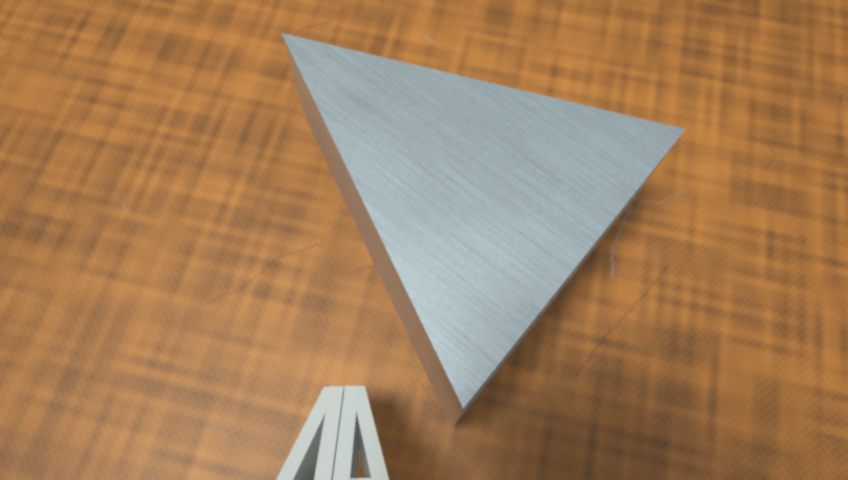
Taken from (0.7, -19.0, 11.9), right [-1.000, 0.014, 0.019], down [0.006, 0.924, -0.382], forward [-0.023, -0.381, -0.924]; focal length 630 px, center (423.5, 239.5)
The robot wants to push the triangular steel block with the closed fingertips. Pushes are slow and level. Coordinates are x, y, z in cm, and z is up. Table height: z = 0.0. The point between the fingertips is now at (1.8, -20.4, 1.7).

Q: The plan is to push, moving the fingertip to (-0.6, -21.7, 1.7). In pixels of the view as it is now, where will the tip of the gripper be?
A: (492, 323)

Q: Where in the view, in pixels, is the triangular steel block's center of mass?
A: (467, 209)

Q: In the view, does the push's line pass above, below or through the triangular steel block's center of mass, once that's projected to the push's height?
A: Below it

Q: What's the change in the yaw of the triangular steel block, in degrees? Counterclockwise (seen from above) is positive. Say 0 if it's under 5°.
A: 19

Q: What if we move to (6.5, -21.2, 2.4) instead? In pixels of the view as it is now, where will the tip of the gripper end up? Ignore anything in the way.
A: (29, 350)
